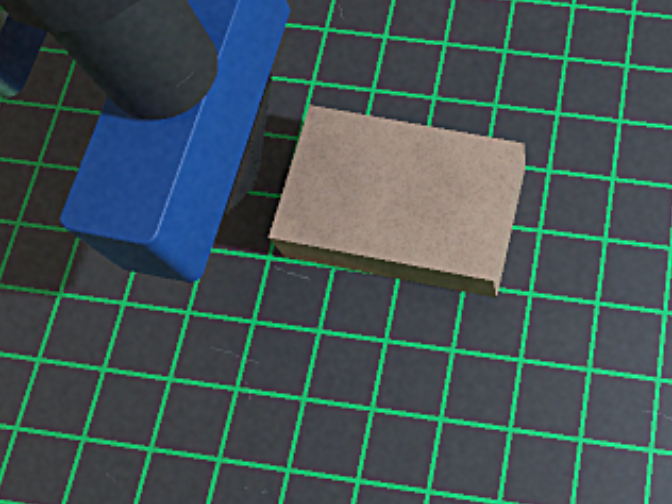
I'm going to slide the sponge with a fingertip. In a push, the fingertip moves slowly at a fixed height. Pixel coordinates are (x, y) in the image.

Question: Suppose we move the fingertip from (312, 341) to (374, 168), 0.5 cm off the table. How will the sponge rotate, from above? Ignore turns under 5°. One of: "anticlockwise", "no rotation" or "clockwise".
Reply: clockwise

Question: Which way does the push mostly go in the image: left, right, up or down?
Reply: up
